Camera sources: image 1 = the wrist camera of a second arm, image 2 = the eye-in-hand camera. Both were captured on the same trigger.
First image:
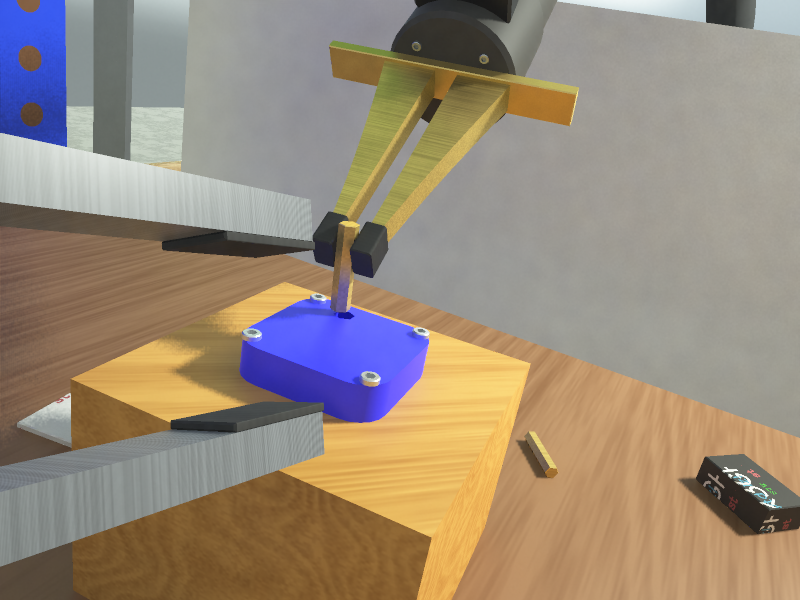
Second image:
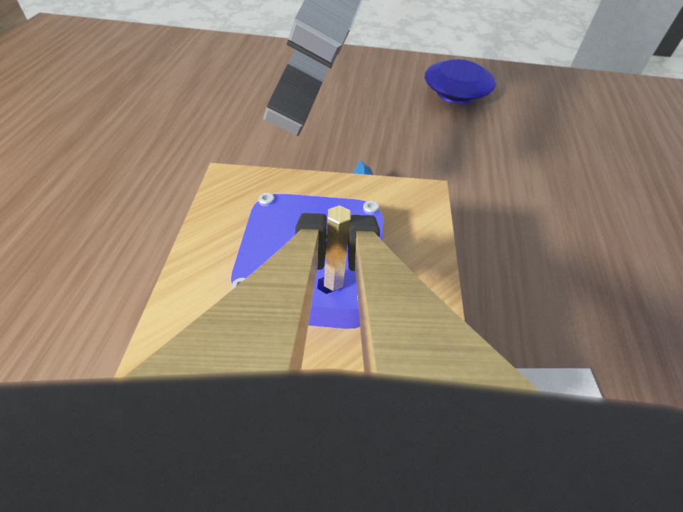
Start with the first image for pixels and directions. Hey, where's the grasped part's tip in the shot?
(340, 309)
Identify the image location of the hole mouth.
(344, 315)
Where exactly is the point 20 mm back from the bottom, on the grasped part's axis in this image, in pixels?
(345, 262)
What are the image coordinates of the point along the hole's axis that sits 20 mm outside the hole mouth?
(351, 268)
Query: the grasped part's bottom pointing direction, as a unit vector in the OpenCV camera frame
[-0.13, 0.92, 0.37]
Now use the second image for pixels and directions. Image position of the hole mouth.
(327, 284)
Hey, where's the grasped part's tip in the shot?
(333, 282)
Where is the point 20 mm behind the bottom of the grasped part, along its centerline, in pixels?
(336, 247)
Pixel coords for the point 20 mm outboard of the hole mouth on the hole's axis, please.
(327, 251)
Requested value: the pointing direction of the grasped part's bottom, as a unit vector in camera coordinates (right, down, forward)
[-0.06, 0.66, 0.75]
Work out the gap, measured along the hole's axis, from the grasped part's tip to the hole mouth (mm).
1.8 mm
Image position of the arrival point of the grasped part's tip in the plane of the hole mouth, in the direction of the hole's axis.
(333, 285)
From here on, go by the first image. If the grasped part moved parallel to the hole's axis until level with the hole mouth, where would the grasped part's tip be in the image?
(339, 313)
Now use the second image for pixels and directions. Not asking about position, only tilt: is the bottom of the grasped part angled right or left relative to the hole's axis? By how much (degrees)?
Left, 2 deg
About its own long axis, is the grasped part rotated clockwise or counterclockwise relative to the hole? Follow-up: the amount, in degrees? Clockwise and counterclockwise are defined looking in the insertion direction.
Counterclockwise, 3 deg
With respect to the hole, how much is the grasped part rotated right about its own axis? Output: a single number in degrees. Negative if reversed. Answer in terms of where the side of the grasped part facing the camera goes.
3
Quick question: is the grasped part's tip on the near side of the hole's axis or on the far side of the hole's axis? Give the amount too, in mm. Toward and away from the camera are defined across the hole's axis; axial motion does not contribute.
Near side, 0.2 mm
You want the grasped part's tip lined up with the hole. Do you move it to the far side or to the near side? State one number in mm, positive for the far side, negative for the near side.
0.2
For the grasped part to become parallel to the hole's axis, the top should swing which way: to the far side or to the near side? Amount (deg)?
Near side, 1 deg
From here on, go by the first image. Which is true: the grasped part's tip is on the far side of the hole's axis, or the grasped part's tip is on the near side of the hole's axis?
Far side
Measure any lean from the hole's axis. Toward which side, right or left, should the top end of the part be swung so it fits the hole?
right
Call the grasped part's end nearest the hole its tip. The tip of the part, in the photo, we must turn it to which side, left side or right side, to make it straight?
left
